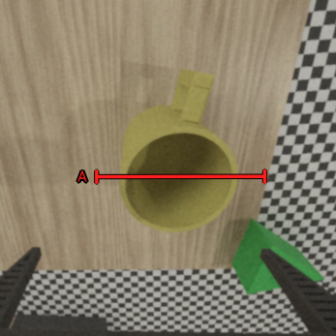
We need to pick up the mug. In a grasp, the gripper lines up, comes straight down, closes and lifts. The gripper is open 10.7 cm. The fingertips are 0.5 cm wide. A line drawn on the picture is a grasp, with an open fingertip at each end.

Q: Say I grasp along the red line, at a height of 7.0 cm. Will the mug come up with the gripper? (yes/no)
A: yes
